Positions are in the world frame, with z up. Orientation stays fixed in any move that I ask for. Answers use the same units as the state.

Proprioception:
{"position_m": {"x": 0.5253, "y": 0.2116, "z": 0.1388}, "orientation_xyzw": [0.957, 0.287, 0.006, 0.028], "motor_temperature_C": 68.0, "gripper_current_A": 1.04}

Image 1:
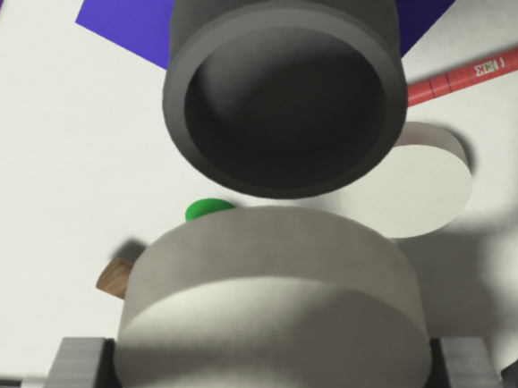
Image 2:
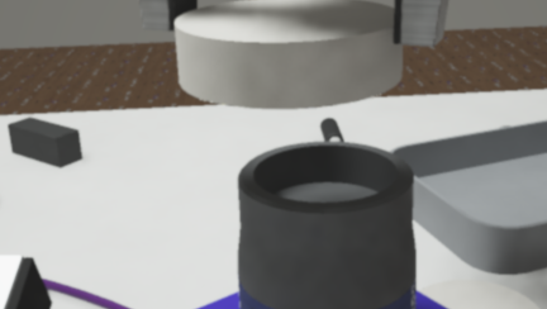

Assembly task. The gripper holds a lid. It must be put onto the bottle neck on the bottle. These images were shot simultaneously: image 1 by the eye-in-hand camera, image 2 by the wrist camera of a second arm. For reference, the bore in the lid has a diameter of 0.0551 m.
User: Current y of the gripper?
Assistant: 0.2116 m
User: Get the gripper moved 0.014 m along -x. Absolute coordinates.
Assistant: {"x": 0.5113, "y": 0.2116, "z": 0.1388}
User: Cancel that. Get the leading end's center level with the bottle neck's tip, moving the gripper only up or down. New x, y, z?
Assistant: {"x": 0.5253, "y": 0.2116, "z": 0.1031}
